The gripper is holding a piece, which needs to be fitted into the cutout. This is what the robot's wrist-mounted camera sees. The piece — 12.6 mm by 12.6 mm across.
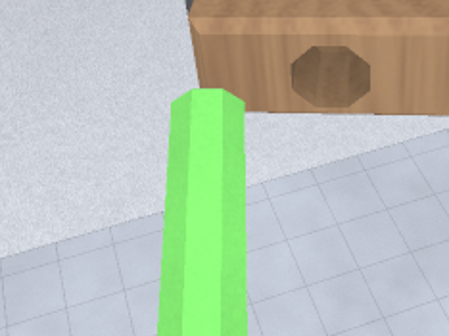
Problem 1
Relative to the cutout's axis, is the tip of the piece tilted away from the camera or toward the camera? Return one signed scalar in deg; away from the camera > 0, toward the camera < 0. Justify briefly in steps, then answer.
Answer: If it were straight, the piece would be seen about 42° from end-on
It's seen about 54° from end-on
Its back end leans 54 - 42 = 12° away from the camera, so its tip points toward the camera
So: -12
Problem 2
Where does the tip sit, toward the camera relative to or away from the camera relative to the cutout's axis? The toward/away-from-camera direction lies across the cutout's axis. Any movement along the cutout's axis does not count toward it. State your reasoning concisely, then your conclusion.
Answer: Tip at (208, 108), cutout at (330, 77)
Gap along the axis ≈ 11.0 mm
Pushed straight in, it lands at (218, 70)
Its miss has a component of 11.4 px away from the camera
Scale that way ≈ 4.2 px/mm
Offset = 11.4 / 4.2 = 2.7 mm
So: Away
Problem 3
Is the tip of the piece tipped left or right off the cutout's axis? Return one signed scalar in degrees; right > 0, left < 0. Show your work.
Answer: Tip at (208, 108)
30 mm back along its center line: (204, 269)
If it were straight, that would be at (172, 244)
The difference has a component of 33.6 px right
At about 6.76 px/mm, that's 33.6 / 6.76 = 5.0 mm
Its back end leans asin(5.0 / 30) = 10° that way, so its tip points left
So: -10
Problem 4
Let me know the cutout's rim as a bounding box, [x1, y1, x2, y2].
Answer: [290, 45, 370, 107]
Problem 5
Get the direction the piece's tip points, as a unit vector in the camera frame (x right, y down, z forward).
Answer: [-0.03, -0.77, 0.63]
